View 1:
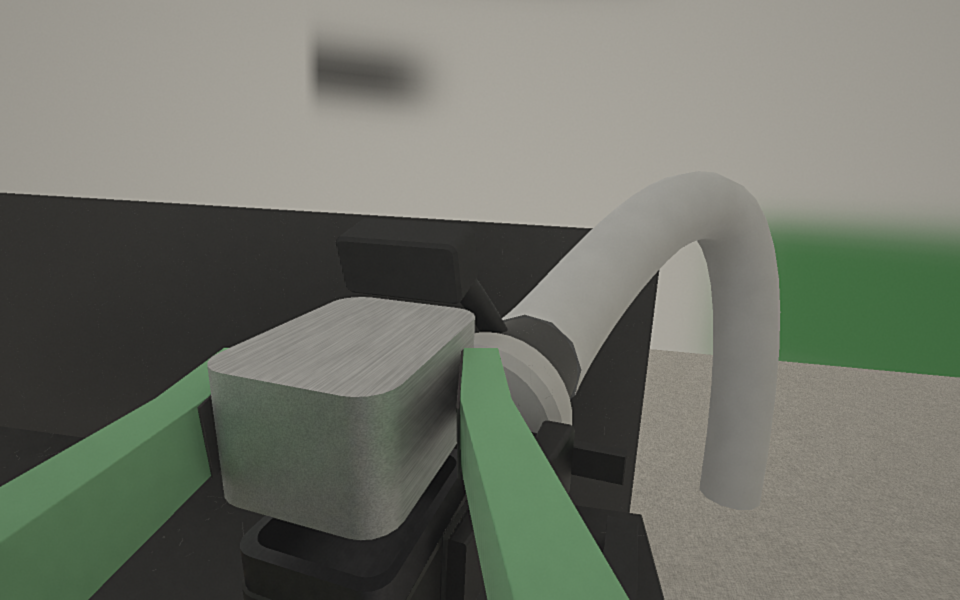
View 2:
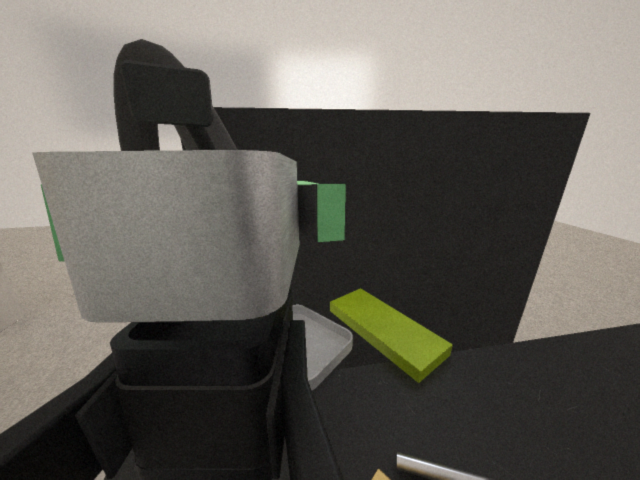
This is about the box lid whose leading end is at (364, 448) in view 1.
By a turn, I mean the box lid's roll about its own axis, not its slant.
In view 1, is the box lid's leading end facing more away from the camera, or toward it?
away

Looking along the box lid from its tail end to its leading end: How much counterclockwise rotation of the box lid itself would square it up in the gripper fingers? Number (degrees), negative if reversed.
+17.9
